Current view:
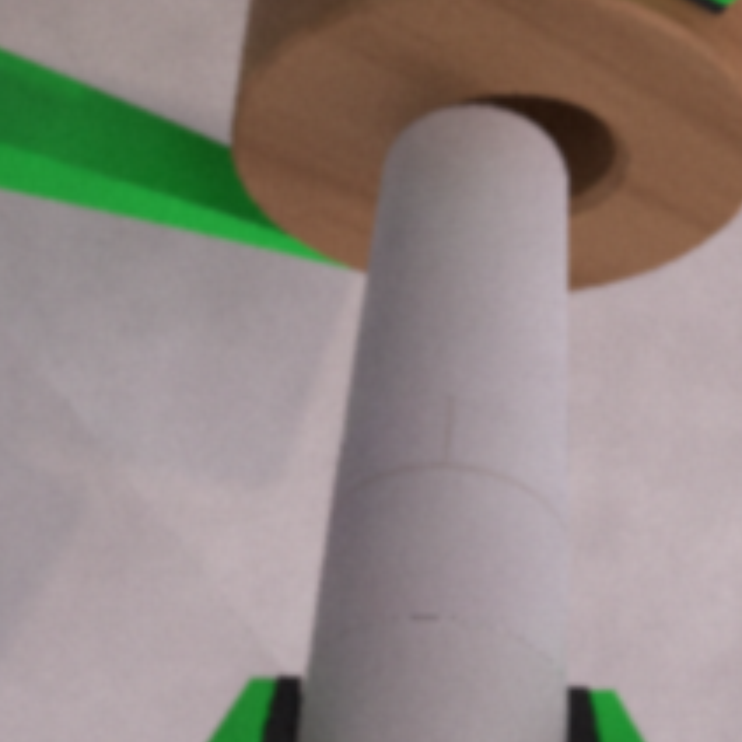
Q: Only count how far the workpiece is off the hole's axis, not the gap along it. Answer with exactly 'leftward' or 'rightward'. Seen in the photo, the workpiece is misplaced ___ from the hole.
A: leftward
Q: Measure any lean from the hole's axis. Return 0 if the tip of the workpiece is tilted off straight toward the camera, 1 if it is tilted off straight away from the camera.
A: 1
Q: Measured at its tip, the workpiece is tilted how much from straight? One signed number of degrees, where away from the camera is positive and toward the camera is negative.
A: +20°
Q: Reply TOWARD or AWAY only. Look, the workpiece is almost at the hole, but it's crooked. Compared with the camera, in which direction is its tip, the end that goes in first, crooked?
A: AWAY
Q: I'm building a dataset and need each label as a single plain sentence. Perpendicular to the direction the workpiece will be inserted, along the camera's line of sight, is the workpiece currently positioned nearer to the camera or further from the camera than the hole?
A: It is positioned nearer to the camera.
